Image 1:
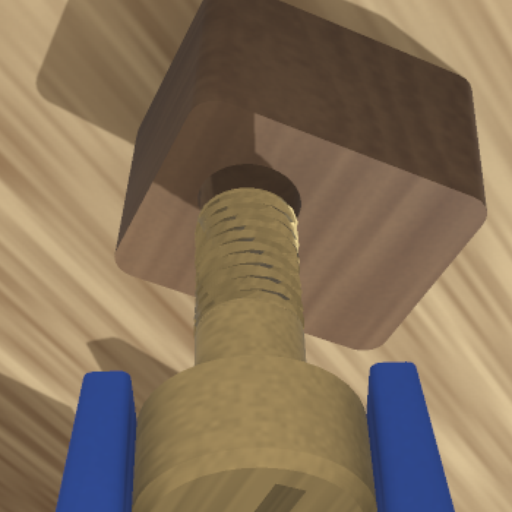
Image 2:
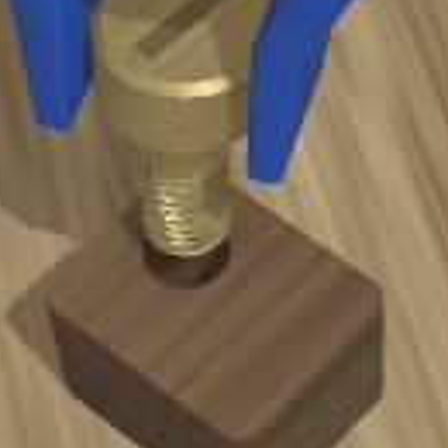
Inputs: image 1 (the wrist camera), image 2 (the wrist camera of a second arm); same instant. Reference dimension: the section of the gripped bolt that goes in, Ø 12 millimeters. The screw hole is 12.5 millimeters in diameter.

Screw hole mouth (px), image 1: (249, 202)
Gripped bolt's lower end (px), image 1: (246, 223)
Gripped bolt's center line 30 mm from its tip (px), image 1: (252, 429)
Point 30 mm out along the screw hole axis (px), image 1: (234, 402)
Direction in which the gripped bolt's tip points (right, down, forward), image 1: [-0.05, -0.70, 0.72]
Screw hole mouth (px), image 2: (186, 252)
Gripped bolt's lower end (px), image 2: (185, 223)
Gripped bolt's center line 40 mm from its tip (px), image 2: (184, 28)
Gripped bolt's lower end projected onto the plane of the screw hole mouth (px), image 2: (188, 244)
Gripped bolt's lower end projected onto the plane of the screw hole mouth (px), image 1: (248, 194)
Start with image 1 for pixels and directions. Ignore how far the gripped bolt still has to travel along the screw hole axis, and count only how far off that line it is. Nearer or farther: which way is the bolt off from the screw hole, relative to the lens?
Nearer
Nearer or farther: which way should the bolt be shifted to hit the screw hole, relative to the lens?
Farther
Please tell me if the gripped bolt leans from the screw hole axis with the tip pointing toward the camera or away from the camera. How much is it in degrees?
Away, 2°
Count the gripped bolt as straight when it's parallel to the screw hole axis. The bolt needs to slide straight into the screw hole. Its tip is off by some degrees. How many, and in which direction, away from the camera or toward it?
2 degrees, away from the camera.
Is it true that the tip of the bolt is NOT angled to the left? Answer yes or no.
no
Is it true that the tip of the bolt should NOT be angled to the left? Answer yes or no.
yes
